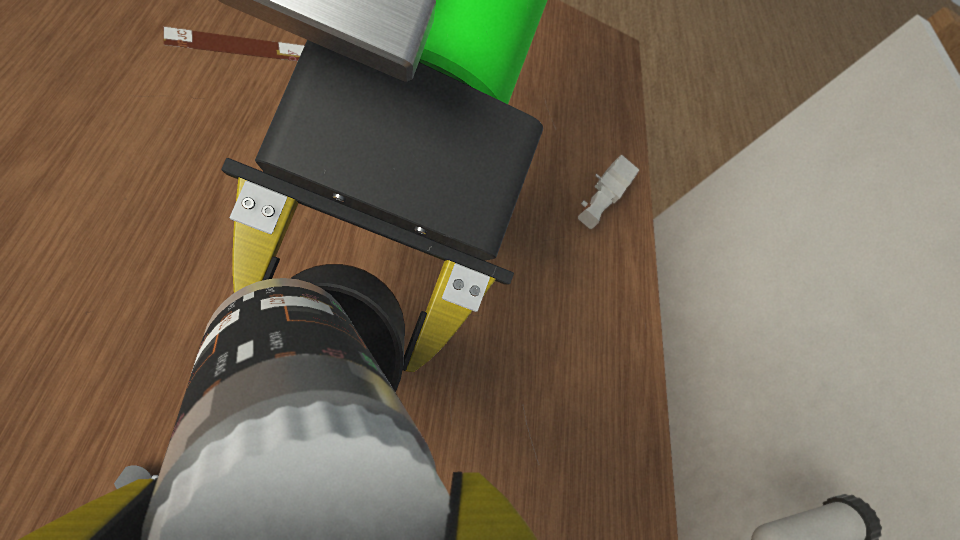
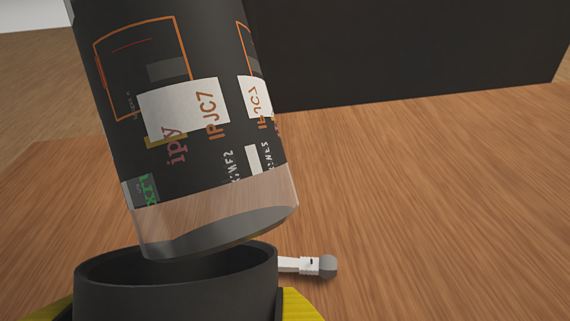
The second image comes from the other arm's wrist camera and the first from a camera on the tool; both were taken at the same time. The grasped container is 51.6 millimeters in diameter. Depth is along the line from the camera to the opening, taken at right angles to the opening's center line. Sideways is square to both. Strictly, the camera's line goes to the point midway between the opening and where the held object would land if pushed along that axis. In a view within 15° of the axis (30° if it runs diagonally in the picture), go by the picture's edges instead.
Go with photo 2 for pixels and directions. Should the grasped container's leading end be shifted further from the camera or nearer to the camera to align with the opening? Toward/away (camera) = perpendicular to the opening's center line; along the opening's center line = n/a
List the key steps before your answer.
Photo 2: leading end at [226, 229], opening at [186, 254]
Photo 1: leading end at [281, 344], opening at [321, 361]
Let g be the gap along the axis, d the offset away from photo 2's camera, and s the offset to the right in photo 2
s ≈ 13.5 mm
In photo 2 it looks 6.8 mm out along the axis: 0.98 g + 0.22 d - 0.01 s = 6.8
In photo 1 it looks -0.2 mm out along the axis: 0.39 g + 0.86 d + 0.31 s = -0.2
Solving: g = 9.2 mm, d = -9.2 mm
Answer: further

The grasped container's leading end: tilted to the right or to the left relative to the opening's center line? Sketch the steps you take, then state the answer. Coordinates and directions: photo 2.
Leading end at [226, 229]
50 mm back along its center line: [183, 84]
If it were straight, that would be at [225, 83]
The difference has a component of 42.0 px to the left
At about 3.07 px/mm, that's 42.0 / 3.07 = 13.7 mm
Its back end leans asin(13.7 / 50) = 16° that way, so its leading end points to the right
Answer: right

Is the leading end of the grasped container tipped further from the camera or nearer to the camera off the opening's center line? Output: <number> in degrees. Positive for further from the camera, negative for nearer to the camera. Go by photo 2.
2

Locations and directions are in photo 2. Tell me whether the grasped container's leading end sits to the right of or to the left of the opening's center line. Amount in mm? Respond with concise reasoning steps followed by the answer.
Leading end at [226, 229], opening at [186, 254]
Gap along the axis ≈ 9.2 mm
Pushed straight in, it lands at [227, 257]
Its miss has a component of 41.0 px to the right
Scale that way ≈ 3.03 px/mm
Offset = 41.0 / 3.03 = 13.5 mm
Answer: right, 13.5 mm
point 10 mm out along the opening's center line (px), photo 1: [316, 371]
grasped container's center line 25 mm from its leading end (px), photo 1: [284, 368]
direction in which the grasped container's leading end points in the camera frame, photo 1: [-0.40, -0.18, 0.90]
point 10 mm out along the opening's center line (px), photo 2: [186, 225]
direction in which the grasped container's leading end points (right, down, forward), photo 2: [0.28, 0.96, 0.04]
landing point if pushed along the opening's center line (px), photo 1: [287, 336]

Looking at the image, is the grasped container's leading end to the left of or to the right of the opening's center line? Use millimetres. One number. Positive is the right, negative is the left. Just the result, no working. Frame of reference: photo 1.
-16.3

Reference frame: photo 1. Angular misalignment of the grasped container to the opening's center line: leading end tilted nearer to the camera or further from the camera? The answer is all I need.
further
